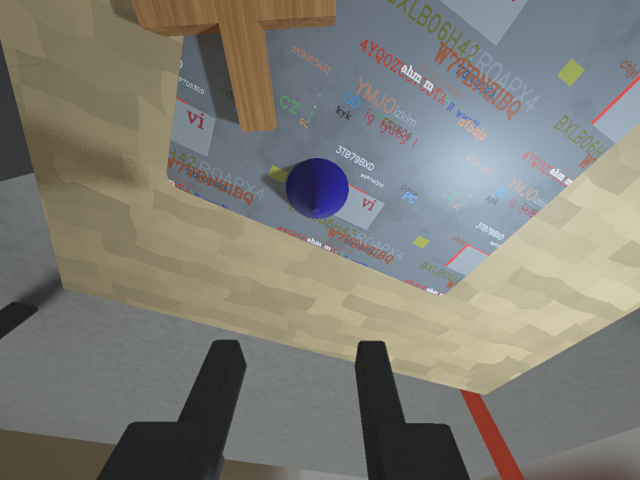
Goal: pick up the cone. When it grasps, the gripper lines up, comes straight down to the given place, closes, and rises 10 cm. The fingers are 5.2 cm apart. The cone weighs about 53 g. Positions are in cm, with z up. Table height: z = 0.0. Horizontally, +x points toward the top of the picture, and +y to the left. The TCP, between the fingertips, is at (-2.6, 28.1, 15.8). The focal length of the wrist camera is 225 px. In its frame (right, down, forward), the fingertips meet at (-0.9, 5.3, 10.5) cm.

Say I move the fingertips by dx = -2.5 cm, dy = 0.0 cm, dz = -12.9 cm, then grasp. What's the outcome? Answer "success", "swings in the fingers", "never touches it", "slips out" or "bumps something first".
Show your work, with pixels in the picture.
Open fingertips: (286, 243) and (337, 243)
Their height above the table: 2.9 cm
Way in: clear.
Between the pads: nothing. They close 1.9 cm to the side of it.
Answer: never touches it
